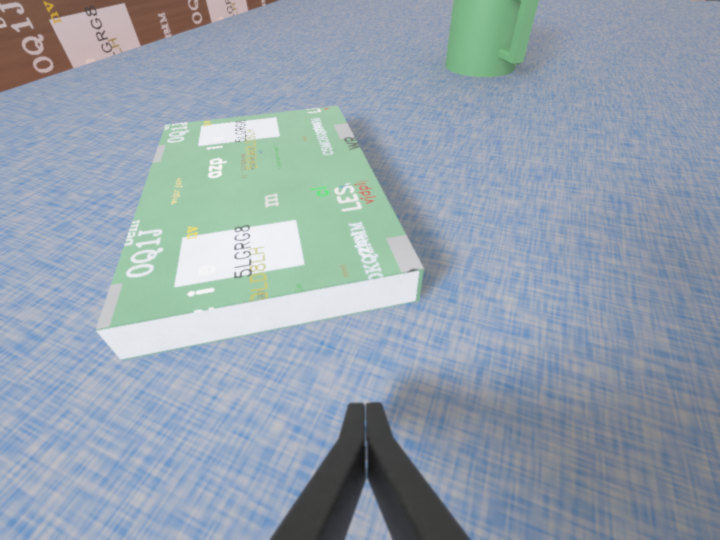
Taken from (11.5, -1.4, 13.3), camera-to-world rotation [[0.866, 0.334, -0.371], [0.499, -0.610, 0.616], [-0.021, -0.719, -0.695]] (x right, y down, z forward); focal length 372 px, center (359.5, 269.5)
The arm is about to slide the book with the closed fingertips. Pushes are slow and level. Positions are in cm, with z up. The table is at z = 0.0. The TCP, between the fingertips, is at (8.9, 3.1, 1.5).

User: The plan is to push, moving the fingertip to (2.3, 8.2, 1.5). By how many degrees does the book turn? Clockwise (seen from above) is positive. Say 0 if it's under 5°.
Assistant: 0
